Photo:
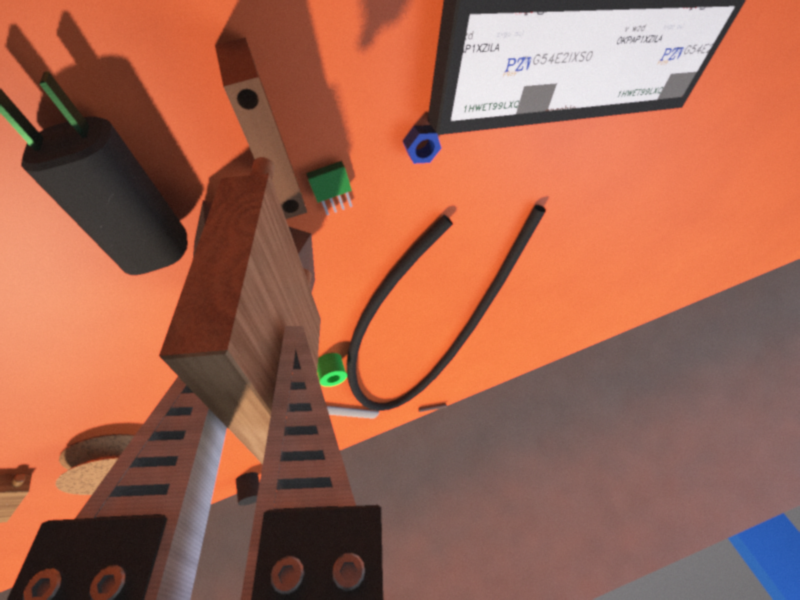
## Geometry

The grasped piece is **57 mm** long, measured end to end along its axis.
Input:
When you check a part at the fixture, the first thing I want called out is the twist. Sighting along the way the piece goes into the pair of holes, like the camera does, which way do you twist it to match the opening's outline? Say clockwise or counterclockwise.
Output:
counterclockwise
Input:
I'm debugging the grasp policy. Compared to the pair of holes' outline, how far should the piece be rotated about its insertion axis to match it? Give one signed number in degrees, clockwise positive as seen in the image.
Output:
-2°
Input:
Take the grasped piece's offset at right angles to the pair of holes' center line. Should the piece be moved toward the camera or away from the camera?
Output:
toward the camera
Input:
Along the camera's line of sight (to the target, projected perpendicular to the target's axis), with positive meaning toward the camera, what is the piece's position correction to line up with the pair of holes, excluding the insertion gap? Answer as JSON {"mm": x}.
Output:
{"mm": 3}
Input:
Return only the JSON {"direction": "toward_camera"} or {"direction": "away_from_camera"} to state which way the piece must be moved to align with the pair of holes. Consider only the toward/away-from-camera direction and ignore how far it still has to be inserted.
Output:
{"direction": "toward_camera"}
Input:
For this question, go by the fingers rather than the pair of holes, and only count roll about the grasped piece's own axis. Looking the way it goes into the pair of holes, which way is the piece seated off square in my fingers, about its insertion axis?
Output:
Counterclockwise
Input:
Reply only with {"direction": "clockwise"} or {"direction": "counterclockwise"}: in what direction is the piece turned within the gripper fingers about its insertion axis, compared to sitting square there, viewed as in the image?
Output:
{"direction": "counterclockwise"}
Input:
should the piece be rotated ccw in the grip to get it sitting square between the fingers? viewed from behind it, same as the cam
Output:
no
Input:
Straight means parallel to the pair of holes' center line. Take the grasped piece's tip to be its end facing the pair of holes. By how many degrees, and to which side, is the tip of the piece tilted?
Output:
16° to the right
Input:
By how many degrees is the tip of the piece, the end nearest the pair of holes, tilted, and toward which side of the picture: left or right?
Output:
16° to the right
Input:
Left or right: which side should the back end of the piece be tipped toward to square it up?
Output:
Right
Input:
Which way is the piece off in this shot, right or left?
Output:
It's off to the left.
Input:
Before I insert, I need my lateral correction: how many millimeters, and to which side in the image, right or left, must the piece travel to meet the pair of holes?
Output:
1 mm, right
